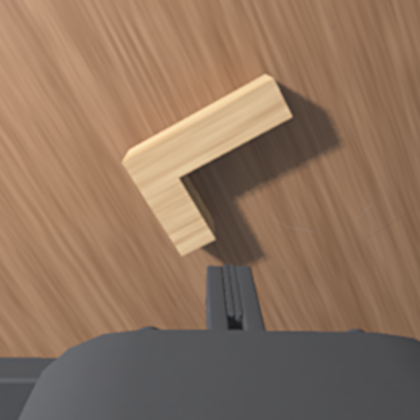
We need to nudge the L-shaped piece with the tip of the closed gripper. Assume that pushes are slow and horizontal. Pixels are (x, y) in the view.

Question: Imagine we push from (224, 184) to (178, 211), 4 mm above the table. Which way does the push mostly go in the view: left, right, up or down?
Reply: left

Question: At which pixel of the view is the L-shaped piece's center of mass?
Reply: (197, 159)

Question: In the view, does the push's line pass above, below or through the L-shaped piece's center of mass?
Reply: Below it

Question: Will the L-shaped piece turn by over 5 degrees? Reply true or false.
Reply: true
